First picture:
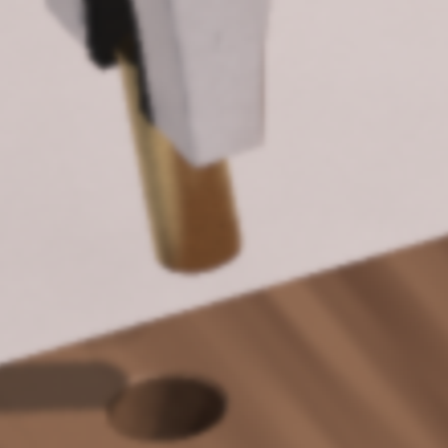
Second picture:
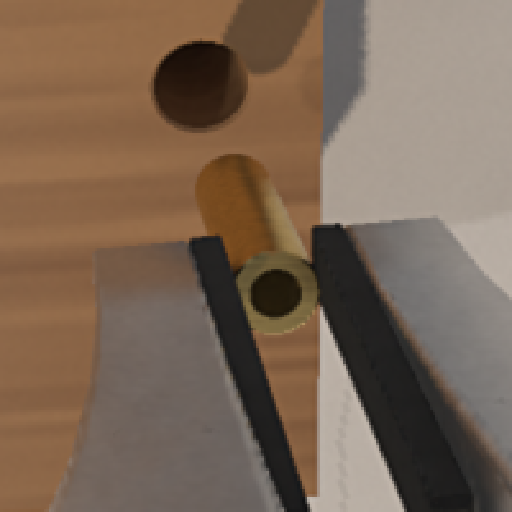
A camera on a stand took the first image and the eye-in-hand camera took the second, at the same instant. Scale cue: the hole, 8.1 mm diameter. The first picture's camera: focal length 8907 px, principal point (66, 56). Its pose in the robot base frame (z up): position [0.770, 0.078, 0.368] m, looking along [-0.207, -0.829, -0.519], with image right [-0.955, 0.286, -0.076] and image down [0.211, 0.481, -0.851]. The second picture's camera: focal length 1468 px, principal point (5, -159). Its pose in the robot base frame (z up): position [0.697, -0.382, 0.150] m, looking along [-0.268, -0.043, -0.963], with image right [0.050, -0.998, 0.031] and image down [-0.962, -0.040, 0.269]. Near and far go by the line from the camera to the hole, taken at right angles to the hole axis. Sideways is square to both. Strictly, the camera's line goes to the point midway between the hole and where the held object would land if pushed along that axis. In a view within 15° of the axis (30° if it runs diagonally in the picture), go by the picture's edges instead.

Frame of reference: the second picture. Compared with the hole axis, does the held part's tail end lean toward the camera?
yes
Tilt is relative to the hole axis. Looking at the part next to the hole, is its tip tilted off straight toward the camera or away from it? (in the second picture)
Its tip is tilted off away from the camera.
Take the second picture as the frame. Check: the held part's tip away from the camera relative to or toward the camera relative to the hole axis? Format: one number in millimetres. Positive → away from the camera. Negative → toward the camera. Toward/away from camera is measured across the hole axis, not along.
+4
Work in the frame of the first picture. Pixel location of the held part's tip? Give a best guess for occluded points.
(198, 247)
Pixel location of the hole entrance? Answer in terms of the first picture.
(164, 406)
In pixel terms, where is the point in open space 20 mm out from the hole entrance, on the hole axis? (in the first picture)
(143, 153)
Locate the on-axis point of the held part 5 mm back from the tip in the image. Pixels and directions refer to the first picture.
(187, 186)
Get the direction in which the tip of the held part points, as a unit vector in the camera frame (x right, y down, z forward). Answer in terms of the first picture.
[0.16, 0.82, 0.55]
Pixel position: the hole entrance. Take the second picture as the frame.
(201, 86)
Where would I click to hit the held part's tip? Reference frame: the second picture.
(233, 190)
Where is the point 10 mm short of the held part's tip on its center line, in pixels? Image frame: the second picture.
(257, 249)
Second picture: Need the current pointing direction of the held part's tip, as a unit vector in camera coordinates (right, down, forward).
[-0.02, -0.18, 0.98]
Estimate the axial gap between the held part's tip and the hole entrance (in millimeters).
11 mm
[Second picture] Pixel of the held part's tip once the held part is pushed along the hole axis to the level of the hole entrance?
(209, 124)
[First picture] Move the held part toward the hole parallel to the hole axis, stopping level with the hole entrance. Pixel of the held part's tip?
(209, 387)
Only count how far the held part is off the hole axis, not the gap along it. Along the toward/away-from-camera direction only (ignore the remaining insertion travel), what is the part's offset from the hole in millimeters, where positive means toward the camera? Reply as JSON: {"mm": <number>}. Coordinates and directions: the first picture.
{"mm": -2}
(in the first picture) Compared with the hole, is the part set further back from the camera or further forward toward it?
Further back
